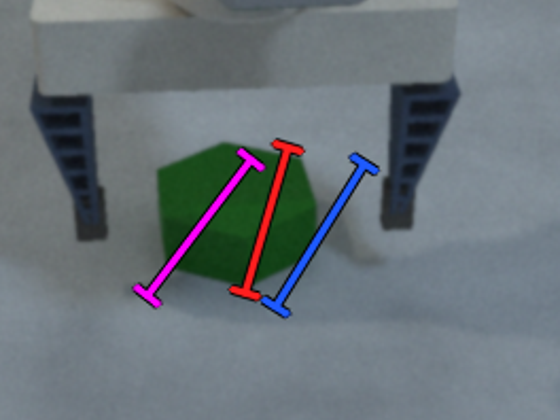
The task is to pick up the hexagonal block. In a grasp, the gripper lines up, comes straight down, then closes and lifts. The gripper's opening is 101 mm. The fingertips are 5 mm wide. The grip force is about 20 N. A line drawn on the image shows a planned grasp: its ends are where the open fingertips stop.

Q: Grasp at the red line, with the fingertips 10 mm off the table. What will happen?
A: It's held firmly, and lifts cleanly.
